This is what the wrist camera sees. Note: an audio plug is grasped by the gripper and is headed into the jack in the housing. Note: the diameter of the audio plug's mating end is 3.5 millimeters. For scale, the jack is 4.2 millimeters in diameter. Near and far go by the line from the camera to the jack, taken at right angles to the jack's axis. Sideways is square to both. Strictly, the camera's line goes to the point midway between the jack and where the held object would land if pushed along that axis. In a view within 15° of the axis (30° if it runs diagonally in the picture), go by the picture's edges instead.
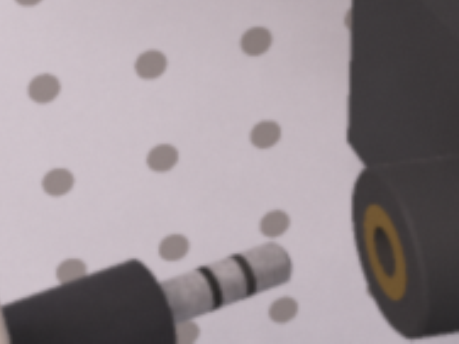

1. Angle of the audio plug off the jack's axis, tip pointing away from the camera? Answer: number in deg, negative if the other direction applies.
12
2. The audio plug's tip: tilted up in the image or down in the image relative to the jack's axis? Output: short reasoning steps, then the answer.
Tip at [283, 259]
20 mm back along its center line: [87, 333]
If it were straight, that would be at [63, 291]
The difference has a component of 44.6 px down in the image
At about 13.18 px/mm, that's 44.6 / 13.18 = 3.4 mm
Its back end leans asin(3.4 / 20) = 10° that way, so its tip points up in the image
=> up
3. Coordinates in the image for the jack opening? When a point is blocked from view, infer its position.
[384, 251]
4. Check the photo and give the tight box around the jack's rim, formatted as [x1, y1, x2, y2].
[374, 226, 396, 277]
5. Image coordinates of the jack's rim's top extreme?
[378, 226]
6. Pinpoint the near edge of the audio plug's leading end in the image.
[289, 258]
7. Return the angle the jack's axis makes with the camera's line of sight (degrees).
68°
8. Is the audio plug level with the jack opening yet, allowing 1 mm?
no
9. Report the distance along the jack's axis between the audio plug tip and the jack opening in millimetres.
9.3 mm
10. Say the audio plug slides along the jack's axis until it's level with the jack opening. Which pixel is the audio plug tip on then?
[382, 245]
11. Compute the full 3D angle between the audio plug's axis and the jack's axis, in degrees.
16°
